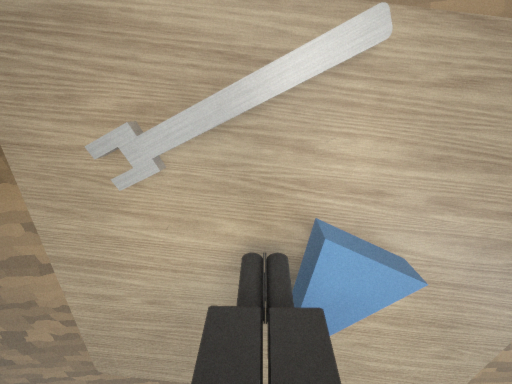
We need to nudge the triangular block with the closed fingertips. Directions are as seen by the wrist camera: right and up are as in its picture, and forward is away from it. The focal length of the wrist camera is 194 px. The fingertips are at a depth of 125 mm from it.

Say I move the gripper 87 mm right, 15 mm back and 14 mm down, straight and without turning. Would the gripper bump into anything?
Yes.
